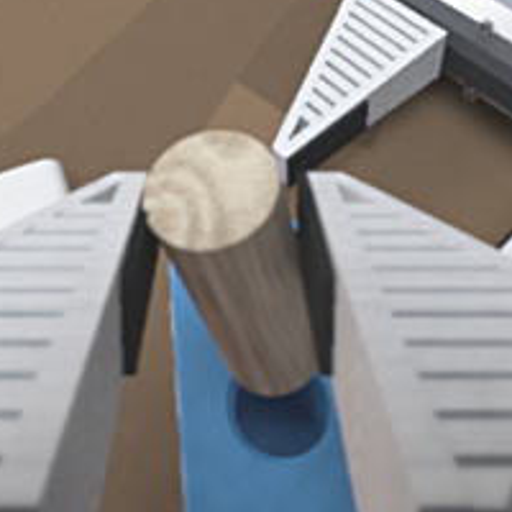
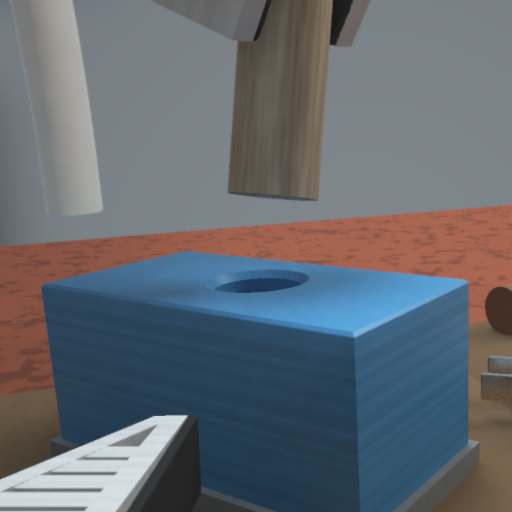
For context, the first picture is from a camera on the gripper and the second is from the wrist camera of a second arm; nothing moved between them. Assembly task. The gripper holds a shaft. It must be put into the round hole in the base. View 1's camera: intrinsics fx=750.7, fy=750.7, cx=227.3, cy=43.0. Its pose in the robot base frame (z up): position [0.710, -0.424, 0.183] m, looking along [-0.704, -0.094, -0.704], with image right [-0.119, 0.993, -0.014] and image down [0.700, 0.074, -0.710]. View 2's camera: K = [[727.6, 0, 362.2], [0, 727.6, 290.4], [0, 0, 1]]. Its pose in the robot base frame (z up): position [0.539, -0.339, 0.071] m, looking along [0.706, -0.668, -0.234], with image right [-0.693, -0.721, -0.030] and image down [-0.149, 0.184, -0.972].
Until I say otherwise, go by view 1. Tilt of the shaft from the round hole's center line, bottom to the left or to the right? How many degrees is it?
11° right
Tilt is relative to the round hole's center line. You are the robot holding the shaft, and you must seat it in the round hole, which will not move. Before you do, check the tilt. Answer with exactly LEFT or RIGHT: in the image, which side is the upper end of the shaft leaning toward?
LEFT
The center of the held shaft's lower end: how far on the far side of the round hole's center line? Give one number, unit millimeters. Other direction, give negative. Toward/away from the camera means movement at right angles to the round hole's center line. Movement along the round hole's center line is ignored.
3.6
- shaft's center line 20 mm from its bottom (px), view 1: (252, 289)
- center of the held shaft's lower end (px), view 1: (273, 342)
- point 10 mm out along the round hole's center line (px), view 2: (254, 231)
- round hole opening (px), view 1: (282, 402)
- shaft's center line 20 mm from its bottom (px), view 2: (280, 92)
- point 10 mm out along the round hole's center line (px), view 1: (284, 381)
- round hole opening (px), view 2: (257, 280)
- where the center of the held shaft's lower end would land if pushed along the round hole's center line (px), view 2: (278, 280)
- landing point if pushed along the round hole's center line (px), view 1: (271, 381)
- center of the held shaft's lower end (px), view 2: (273, 196)
